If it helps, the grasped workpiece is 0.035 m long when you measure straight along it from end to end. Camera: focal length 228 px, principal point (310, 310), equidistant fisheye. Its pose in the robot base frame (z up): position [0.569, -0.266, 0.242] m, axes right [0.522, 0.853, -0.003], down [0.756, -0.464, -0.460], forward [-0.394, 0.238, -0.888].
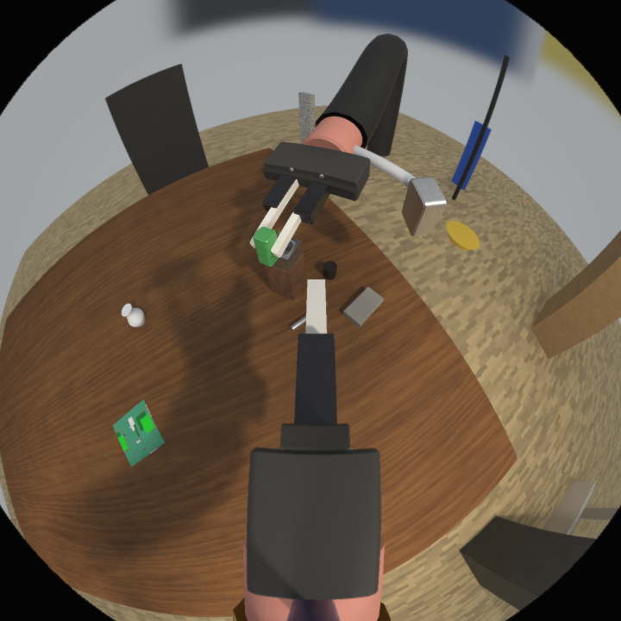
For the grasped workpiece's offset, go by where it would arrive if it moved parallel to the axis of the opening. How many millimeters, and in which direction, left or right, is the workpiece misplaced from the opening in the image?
15.6 mm, left
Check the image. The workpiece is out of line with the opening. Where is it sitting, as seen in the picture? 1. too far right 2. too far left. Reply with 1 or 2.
2
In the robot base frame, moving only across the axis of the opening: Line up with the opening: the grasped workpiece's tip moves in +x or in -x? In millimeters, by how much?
-x, 14.3 mm
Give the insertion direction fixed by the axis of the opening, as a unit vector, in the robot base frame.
[0.00, 0.00, -1.00]
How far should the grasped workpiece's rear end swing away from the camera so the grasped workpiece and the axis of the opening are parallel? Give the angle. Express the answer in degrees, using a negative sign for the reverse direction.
+1.9
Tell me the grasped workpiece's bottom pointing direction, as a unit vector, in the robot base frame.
[-0.04, -0.01, -1.00]
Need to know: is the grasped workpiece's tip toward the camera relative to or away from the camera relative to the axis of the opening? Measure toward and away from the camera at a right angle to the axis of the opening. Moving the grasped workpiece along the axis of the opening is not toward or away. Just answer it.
Toward
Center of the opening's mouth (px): (282, 245)
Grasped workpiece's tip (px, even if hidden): (269, 259)
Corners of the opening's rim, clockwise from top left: (279, 236), (295, 242), (285, 255), (268, 249)
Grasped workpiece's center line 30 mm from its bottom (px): (265, 237)
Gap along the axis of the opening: 5.9 mm
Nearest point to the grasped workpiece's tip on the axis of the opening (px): (281, 241)
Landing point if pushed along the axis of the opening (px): (270, 262)
